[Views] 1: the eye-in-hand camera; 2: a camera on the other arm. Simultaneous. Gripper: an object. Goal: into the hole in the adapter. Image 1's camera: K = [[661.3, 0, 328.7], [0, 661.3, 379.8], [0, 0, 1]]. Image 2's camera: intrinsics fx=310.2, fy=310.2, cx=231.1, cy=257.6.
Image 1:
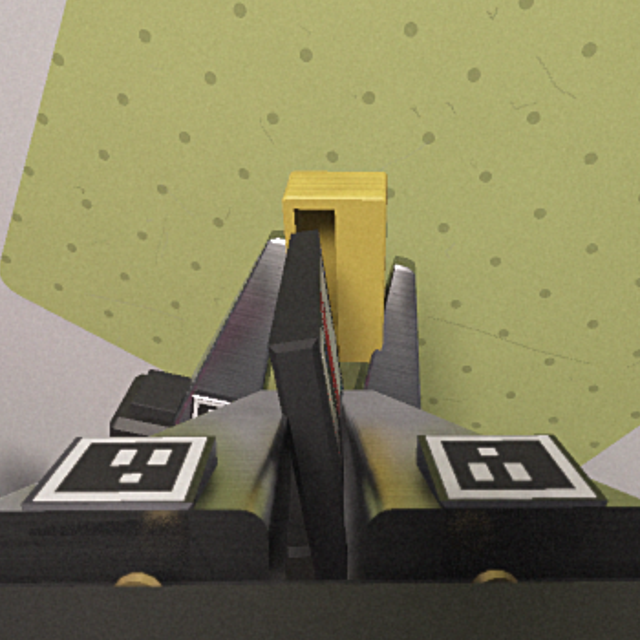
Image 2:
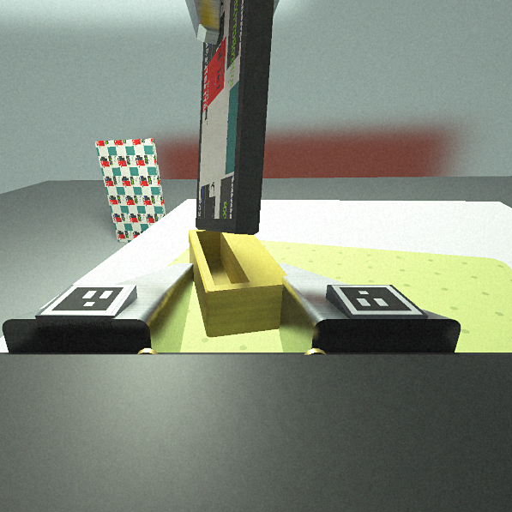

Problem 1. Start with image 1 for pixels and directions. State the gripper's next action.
Tilt the object's rear end 3° left and 18° away from the camera, pivoting on its tip. Twist it 8° clockwise, as seen from its rear end. Shift the object 2.3 mm toward the camera. Then push it straight in.

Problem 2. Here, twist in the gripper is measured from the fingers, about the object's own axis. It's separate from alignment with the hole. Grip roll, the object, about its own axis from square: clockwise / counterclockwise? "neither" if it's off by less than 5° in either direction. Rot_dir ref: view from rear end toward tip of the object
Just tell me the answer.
counterclockwise
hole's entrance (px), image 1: [318, 287]
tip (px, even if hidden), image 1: [318, 310]
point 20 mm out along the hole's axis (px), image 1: [311, 323]
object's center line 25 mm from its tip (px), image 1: [318, 337]
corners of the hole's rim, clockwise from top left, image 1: [293, 208], [334, 209], [338, 353], [304, 352]
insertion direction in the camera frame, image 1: [0.09, -0.66, 0.75]
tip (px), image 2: [221, 231]
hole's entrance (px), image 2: [218, 252]
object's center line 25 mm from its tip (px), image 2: [224, 168]
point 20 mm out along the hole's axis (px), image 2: [218, 206]
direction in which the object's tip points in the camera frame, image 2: [-0.06, 0.99, 0.10]
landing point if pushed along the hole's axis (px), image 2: [221, 254]
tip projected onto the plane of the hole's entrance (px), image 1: [321, 293]

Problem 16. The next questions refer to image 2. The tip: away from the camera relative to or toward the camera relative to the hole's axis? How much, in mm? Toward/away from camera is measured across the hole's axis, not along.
2.3 mm toward

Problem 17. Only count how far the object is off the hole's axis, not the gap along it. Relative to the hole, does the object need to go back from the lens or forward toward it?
Back from the lens, 2.3 mm.

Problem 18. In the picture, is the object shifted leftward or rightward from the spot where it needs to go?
It's shifted rightward.

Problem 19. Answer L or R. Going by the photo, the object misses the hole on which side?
R
